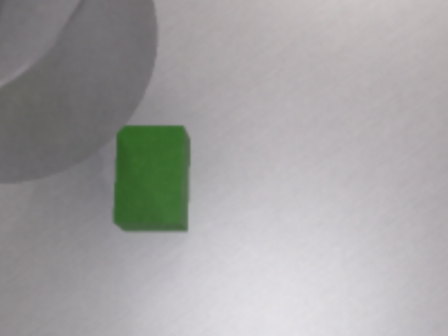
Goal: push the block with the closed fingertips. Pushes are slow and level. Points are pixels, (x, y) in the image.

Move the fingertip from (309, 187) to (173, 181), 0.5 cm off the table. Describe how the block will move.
It slides along with almost no turn.
